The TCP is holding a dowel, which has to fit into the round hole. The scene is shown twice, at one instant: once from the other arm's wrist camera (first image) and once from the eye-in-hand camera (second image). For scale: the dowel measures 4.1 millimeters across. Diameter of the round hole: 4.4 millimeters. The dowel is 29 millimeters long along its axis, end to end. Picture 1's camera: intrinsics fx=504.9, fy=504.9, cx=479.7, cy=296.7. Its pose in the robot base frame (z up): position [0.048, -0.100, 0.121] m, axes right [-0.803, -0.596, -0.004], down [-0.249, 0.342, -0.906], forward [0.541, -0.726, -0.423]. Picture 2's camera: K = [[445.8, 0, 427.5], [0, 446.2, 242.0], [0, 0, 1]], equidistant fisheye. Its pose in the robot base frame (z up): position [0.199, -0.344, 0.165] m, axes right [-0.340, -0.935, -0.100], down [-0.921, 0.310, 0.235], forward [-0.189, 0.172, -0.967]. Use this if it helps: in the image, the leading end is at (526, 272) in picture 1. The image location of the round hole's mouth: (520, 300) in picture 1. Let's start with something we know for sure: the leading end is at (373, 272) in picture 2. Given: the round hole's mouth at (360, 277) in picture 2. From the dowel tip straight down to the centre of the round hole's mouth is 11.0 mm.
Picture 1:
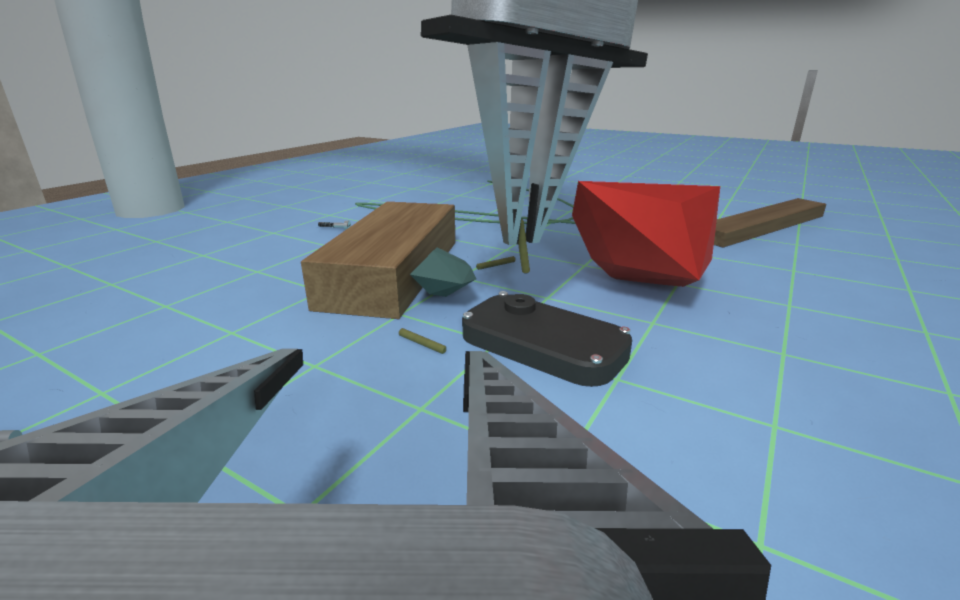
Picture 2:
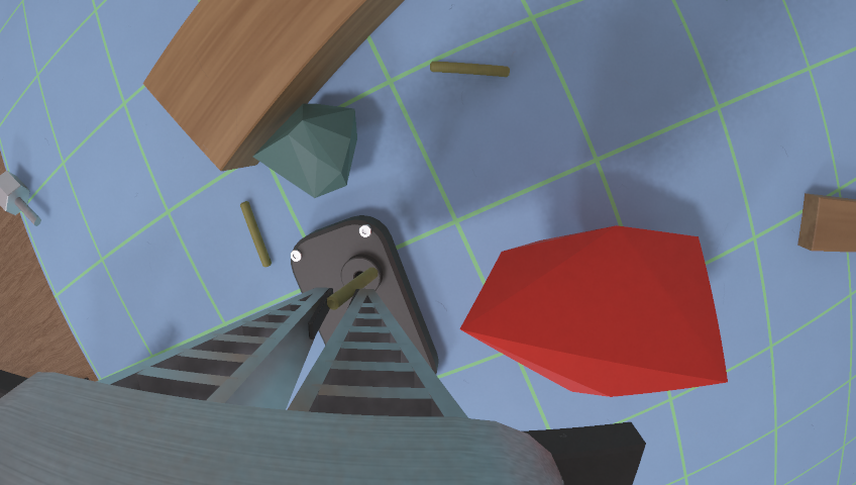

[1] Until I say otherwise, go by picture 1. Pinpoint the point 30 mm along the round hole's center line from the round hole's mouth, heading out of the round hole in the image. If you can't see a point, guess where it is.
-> (522, 241)

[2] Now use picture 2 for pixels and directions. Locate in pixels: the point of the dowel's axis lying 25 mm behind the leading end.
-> (337, 299)

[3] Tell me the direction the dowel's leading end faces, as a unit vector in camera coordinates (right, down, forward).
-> [0.31, -0.26, 0.92]

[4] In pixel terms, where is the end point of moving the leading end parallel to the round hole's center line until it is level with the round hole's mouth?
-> (380, 262)

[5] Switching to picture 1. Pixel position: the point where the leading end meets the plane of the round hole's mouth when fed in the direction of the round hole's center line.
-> (525, 292)

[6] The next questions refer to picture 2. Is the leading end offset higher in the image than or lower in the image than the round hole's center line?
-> Higher

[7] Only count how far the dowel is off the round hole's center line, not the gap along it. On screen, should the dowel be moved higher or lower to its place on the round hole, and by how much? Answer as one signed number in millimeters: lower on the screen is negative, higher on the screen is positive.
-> -5.7 mm

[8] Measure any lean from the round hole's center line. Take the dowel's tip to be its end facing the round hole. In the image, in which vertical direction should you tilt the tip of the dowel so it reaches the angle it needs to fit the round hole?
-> Down

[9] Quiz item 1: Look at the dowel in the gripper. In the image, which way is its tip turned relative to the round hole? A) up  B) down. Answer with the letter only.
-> A

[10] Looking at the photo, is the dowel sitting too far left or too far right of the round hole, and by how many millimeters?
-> Too far right, 7.6 mm

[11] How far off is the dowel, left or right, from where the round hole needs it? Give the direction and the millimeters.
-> 7.6 mm right

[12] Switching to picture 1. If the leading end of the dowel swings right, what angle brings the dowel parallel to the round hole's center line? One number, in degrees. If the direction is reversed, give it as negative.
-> -8

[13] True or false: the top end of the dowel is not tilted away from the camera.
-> True

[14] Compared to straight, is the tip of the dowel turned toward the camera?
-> No
